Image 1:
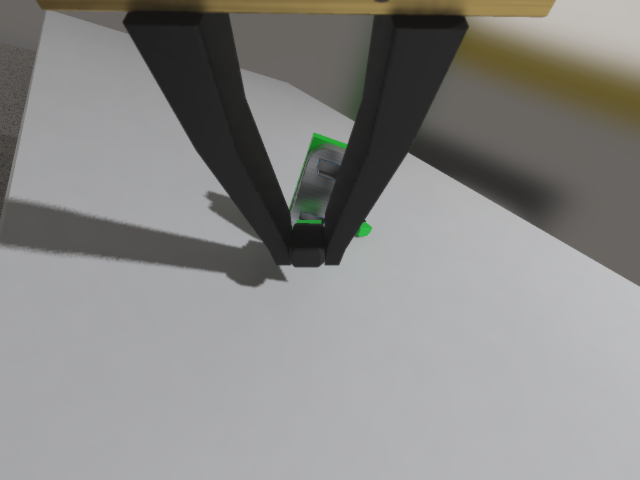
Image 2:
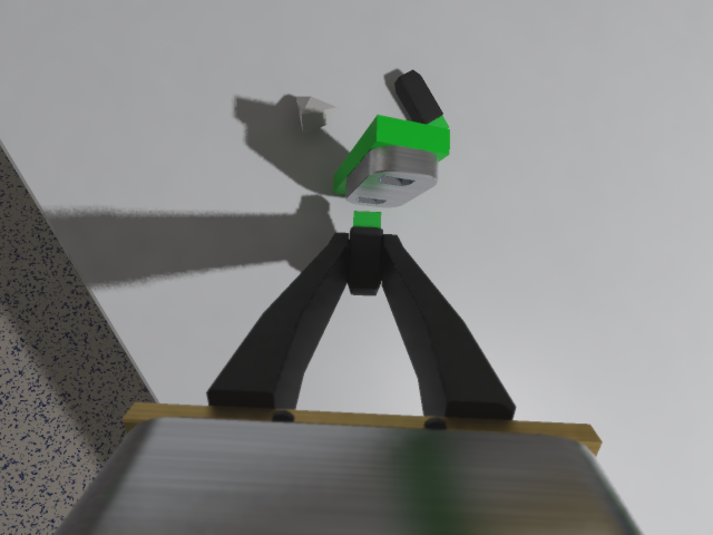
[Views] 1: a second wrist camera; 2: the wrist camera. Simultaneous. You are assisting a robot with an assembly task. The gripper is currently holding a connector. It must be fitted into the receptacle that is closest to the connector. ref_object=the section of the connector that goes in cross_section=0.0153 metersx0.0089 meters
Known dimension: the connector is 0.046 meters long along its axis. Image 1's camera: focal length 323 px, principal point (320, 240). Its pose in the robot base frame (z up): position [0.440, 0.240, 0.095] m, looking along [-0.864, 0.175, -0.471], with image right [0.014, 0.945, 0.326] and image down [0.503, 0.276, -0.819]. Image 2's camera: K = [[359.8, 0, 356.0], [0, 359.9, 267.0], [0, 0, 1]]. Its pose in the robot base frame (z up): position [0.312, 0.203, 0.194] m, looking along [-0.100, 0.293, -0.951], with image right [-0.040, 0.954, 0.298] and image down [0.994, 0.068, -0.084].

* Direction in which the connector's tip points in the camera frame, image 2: [0.05, -0.97, 0.23]
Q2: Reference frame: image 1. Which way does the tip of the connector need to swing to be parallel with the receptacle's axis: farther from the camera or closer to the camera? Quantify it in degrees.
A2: 7.4 degrees closer
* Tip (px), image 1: (309, 226)
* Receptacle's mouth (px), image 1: (311, 221)
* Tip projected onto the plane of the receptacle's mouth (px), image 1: (309, 220)
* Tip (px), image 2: (367, 214)
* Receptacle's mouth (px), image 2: (370, 200)
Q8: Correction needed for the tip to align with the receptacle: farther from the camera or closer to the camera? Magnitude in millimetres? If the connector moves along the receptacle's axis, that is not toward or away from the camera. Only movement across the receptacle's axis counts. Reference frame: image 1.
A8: 0 mm
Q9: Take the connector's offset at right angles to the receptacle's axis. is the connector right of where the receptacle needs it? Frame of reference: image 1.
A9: no
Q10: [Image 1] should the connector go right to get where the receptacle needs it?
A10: yes
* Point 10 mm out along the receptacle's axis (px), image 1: (311, 228)
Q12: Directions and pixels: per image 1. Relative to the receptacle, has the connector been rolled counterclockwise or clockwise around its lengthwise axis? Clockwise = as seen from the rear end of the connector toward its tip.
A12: Counterclockwise
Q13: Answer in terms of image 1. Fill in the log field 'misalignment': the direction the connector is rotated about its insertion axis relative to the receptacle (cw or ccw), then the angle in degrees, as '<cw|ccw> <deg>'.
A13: ccw 18.5
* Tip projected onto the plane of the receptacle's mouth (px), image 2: (367, 200)
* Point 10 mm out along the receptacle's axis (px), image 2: (369, 218)
